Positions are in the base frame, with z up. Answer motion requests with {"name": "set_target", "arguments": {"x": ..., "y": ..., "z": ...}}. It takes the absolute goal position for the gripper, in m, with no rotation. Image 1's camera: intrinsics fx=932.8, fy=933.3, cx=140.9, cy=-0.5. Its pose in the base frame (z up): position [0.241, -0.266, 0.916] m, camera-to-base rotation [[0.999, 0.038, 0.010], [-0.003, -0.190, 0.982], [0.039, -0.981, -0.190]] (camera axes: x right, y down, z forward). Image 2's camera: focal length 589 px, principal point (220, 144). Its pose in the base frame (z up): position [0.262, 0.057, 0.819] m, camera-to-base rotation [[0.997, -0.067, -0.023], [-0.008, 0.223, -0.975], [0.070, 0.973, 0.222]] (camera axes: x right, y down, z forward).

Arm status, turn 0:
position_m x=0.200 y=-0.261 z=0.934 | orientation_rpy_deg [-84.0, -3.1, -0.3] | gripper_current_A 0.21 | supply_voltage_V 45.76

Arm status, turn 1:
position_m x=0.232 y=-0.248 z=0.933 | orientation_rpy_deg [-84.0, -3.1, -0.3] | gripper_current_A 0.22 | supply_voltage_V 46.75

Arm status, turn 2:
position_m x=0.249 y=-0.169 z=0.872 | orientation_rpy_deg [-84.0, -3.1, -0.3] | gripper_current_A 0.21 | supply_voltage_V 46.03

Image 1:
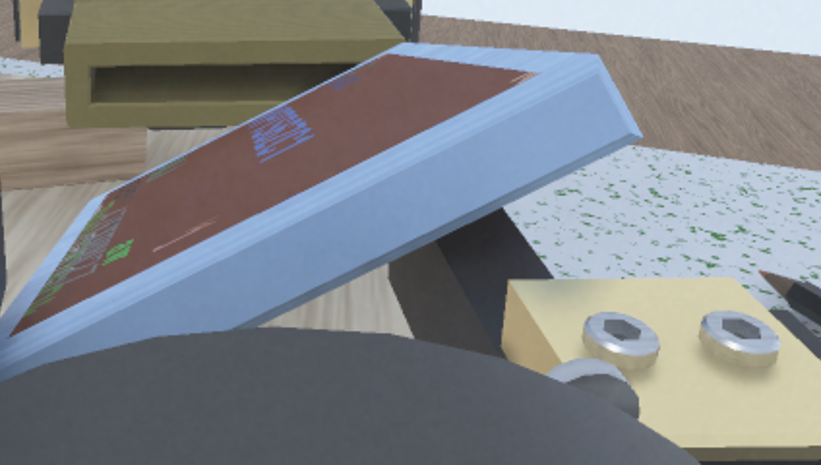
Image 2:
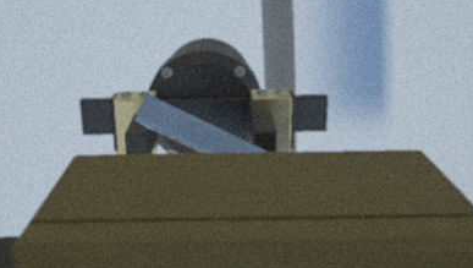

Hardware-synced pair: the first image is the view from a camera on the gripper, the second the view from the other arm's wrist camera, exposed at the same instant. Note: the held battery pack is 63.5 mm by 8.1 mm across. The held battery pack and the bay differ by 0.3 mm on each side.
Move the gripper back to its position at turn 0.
{"name": "set_target", "arguments": {"x": 0.200, "y": -0.261, "z": 0.934}}
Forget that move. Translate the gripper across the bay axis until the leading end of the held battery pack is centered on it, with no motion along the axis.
{"name": "set_target", "arguments": {"x": 0.249, "y": -0.169, "z": 0.868}}
